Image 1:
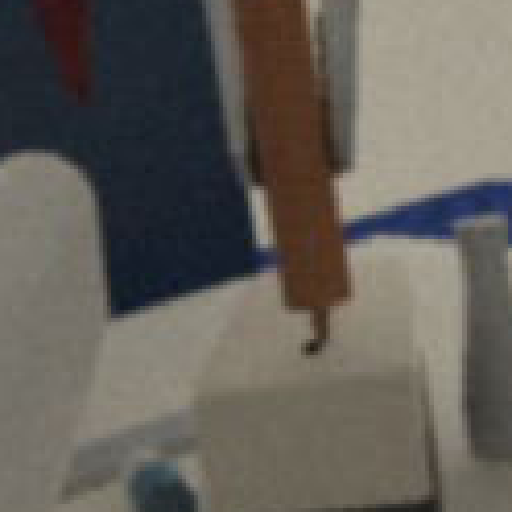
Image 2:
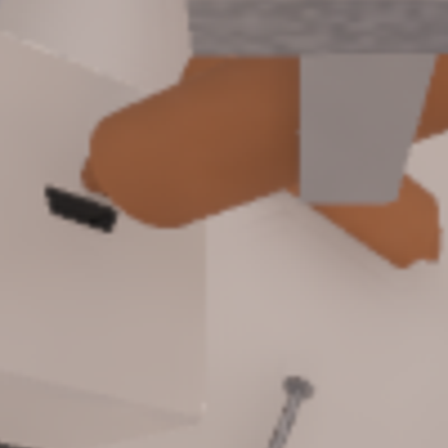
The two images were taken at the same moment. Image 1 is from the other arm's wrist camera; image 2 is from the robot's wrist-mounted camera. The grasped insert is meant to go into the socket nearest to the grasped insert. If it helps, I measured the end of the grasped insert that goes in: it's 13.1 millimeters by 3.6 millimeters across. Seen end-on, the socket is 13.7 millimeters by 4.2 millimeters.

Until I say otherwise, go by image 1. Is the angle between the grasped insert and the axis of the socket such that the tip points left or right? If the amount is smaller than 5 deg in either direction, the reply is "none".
none

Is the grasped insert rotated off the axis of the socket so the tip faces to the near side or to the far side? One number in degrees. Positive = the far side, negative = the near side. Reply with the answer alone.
0

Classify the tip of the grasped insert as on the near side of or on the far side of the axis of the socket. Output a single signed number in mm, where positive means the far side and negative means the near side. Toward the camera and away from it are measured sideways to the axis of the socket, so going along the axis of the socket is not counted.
-2

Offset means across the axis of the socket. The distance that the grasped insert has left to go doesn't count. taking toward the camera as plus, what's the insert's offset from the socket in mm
+2 mm

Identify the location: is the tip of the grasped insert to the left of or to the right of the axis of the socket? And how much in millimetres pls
3 mm right

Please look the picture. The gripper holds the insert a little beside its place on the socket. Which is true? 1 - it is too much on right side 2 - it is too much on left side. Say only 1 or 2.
1

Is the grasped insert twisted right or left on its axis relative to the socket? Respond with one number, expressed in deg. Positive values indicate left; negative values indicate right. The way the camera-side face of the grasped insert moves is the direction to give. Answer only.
0
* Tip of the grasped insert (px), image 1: (324, 339)
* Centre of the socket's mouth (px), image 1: (312, 347)
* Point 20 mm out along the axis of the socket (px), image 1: (299, 266)
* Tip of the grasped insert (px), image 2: (102, 188)
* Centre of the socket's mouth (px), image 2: (81, 210)
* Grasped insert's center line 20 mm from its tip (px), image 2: (199, 149)
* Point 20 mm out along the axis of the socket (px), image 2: (177, 172)
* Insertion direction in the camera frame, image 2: [-0.72, 0.27, 0.64]
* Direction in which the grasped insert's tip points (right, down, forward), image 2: [-0.72, 0.26, 0.64]
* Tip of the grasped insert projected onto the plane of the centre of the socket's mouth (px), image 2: (94, 192)
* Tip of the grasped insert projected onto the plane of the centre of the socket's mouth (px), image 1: (326, 347)
